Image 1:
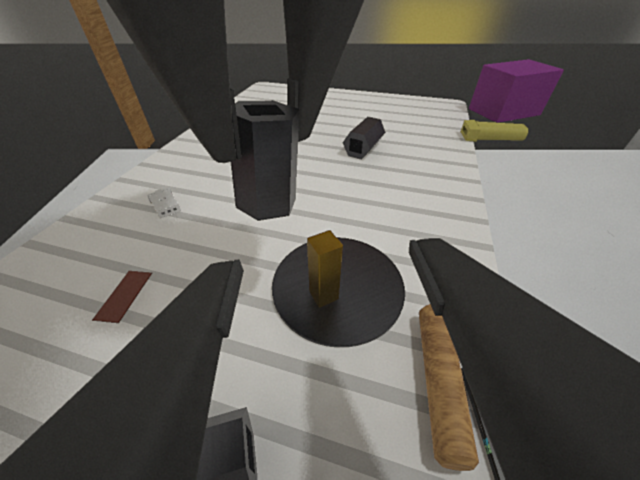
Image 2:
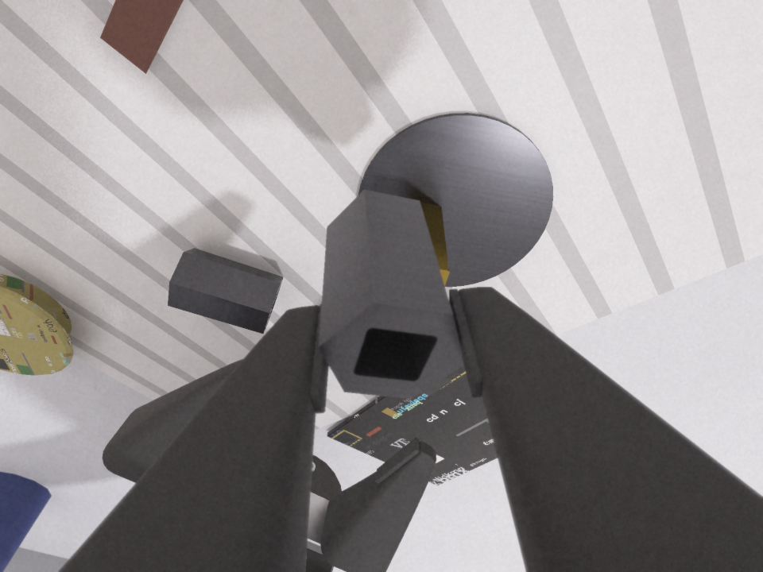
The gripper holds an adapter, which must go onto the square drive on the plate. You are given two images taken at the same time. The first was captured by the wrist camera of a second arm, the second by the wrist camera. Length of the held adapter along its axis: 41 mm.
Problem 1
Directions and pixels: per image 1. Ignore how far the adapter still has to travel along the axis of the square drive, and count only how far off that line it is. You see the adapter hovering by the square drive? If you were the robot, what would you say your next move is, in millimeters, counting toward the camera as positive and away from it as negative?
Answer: +15.0 mm
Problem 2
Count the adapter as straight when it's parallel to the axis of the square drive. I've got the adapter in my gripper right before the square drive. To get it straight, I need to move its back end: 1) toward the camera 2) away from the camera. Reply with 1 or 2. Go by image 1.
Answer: 1
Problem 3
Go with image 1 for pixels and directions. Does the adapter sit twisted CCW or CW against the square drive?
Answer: It sits twisted 5° CW.
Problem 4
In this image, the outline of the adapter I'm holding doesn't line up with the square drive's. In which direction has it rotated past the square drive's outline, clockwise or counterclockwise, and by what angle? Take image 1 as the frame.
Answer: Clockwise, 5°.
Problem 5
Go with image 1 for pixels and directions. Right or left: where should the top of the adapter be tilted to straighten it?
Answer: left
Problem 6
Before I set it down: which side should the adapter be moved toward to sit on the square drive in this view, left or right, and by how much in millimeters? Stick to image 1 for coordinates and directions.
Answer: Right, 25.0 millimeters
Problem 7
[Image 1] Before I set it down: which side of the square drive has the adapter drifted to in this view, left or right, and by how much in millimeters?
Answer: Left, 25.0 millimeters
